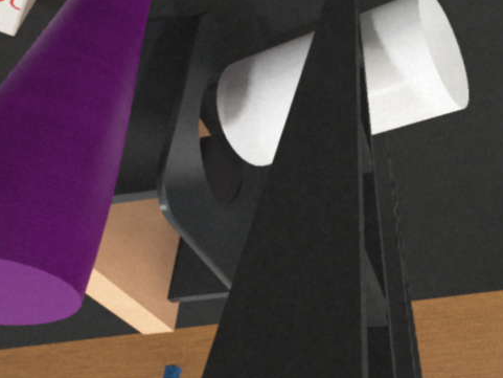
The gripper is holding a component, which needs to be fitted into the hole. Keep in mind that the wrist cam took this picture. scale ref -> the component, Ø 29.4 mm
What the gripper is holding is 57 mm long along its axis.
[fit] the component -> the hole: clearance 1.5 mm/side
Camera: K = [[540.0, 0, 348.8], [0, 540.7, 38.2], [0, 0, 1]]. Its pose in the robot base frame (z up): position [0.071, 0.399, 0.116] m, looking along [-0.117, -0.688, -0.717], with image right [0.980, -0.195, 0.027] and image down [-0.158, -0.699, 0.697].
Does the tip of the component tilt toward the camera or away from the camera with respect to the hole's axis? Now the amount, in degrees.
Away, 17°
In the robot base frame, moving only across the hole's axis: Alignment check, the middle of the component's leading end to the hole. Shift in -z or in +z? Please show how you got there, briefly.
Move down in the image ≈ 6.5 mm, along [0.00, -0.62, 0.78]
Move away from the camera ≈ -4.8 mm, along [0.00, -0.78, -0.62]
z: 6.5 × 0.78 + -4.8 × -0.62 = 8.0 mm
Answer: +z
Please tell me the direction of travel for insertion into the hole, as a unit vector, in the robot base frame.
[-1.00, 0.00, 0.00]
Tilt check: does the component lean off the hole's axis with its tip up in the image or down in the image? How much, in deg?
Down, 8°
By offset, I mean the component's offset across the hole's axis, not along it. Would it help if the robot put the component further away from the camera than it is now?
No
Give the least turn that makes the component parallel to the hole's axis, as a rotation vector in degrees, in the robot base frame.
[0, 4, -19]
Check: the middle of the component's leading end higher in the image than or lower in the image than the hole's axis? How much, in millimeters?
Higher, 6.5 mm
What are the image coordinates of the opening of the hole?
[227, 140]
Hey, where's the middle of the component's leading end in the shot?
[252, 112]
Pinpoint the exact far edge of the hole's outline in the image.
[246, 136]
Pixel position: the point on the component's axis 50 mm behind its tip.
[418, 56]
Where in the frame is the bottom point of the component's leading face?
[265, 164]
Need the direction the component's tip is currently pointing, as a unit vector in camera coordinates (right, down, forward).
[-0.87, 0.32, 0.38]
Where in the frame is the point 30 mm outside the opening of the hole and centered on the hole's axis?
[337, 124]
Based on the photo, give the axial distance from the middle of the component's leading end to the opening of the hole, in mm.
6.4 mm
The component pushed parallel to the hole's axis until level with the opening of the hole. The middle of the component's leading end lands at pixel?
[230, 115]
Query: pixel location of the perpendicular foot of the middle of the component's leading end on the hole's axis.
[250, 137]
